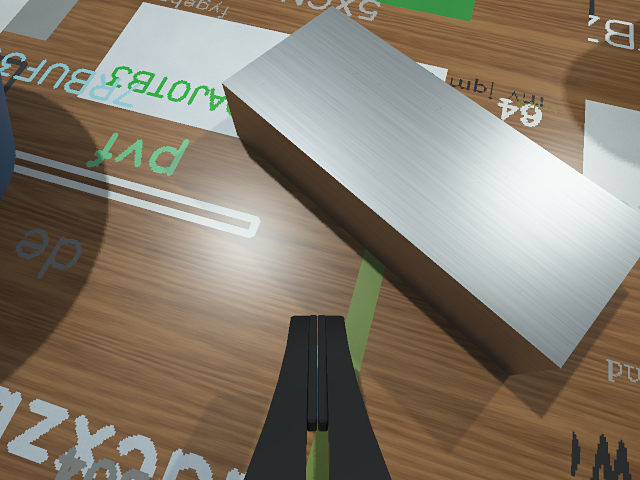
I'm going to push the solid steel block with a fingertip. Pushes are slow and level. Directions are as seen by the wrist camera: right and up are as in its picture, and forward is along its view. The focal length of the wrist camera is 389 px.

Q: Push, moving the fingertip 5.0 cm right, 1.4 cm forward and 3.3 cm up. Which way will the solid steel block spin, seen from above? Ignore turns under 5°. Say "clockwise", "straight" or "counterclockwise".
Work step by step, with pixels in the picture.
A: The push goes from (317, 319) to (459, 218).
In the picture, it goes mostly right.
The center of mass is at (412, 173). Projected to the push's height, it's at (420, 155).
The push's line passes below the center of mass.
Pushing right, below the center of mass, turns it counterclockwise.
Answer: counterclockwise
